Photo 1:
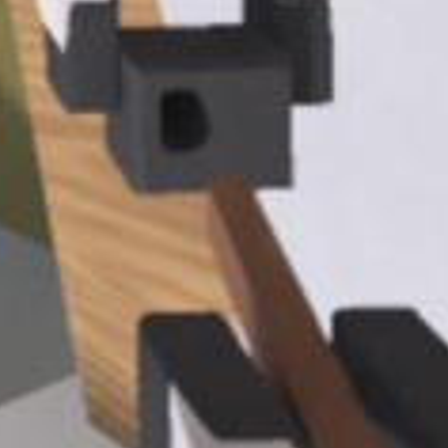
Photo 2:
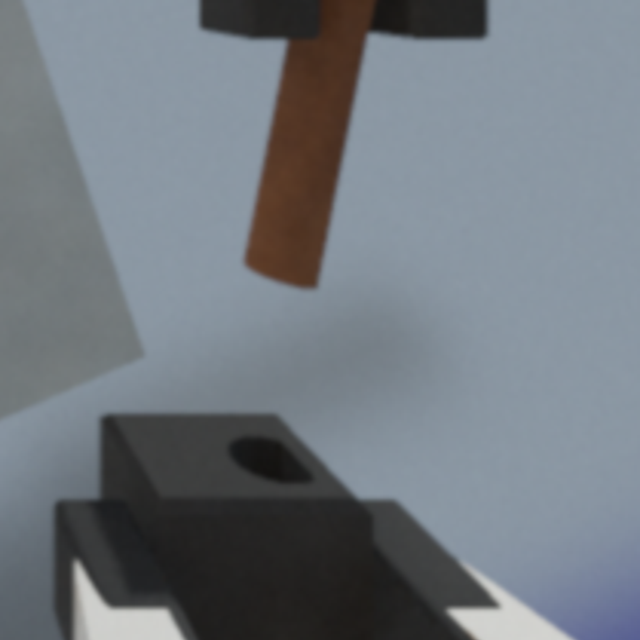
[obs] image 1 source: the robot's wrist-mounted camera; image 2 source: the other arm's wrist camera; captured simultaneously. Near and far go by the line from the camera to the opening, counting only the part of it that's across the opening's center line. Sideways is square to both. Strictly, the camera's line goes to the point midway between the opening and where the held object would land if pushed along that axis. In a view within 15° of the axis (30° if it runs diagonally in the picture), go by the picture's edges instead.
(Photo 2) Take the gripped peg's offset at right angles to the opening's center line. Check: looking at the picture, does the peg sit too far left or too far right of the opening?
Too far right

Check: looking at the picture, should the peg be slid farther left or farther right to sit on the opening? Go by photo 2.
Farther left

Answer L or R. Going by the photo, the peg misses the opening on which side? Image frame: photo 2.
R

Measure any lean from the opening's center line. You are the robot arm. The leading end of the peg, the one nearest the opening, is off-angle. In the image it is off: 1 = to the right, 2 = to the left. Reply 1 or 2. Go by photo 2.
2

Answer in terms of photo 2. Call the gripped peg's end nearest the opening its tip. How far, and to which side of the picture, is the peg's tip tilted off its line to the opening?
10° to the left

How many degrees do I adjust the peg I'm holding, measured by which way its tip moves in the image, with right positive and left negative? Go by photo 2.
10°

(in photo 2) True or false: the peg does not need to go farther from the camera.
True

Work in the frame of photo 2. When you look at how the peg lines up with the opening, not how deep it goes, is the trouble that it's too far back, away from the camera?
Yes

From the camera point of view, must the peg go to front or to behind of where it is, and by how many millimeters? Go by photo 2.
To front, 2.6 mm
